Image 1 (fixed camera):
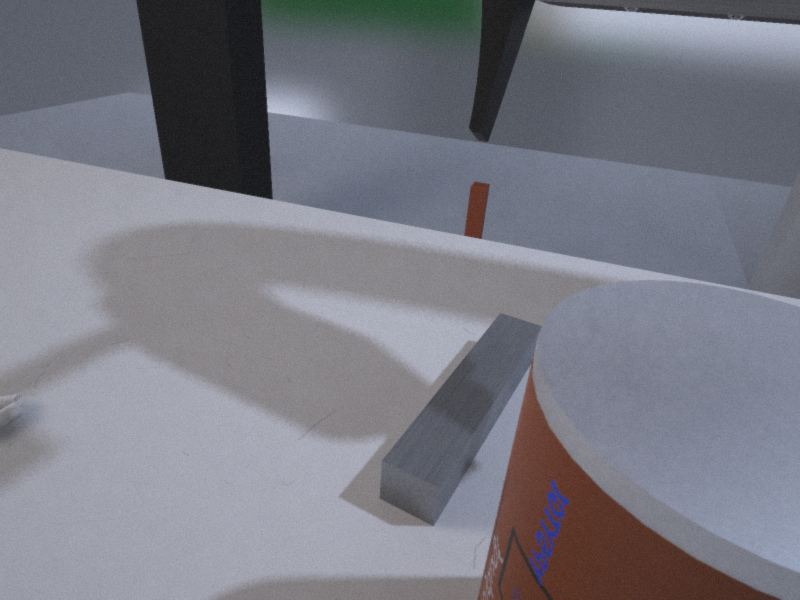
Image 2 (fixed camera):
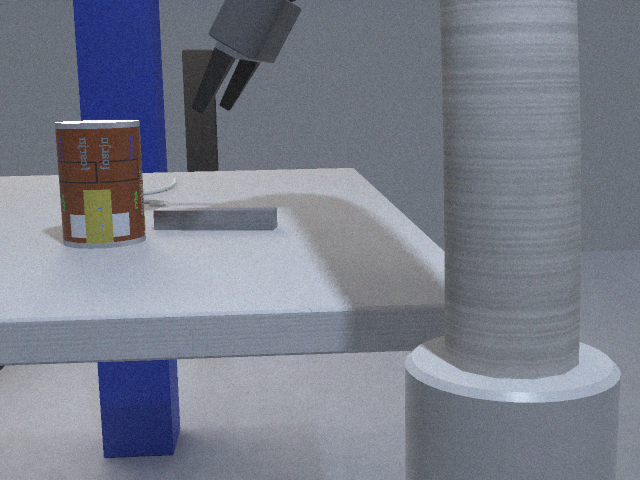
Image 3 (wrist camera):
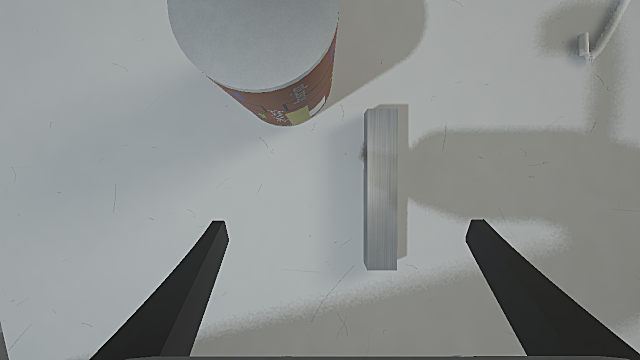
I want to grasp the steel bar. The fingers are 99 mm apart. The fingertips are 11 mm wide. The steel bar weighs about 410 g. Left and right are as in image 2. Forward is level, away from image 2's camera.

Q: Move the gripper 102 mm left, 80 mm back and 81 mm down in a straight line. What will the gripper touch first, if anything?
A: The can
